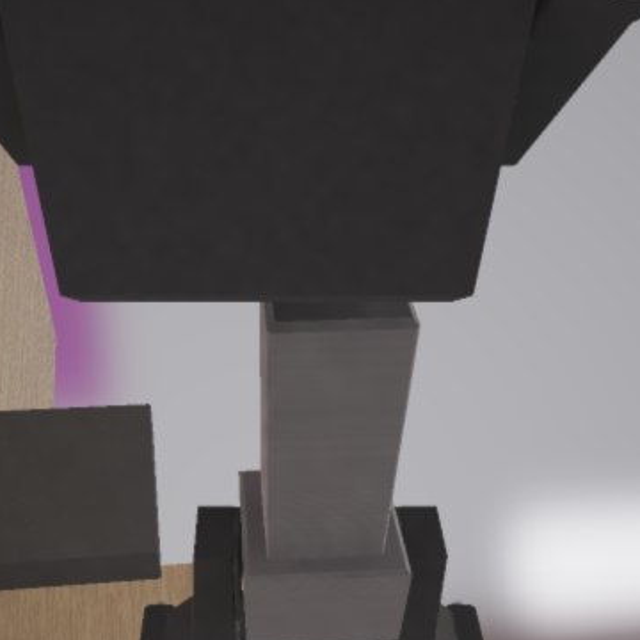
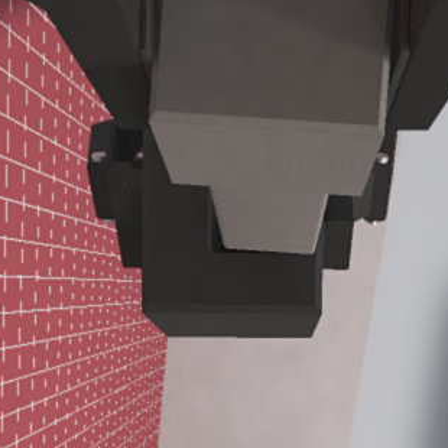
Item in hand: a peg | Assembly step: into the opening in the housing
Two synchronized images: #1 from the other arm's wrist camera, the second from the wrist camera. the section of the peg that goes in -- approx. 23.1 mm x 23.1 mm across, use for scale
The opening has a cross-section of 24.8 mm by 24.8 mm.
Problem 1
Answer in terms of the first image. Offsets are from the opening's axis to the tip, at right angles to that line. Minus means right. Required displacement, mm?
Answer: 4.0 mm
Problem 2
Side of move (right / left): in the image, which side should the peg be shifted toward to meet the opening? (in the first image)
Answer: Left
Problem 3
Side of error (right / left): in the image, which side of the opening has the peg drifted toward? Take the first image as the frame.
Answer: Right
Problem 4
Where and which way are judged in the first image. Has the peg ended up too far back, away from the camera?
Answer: Yes
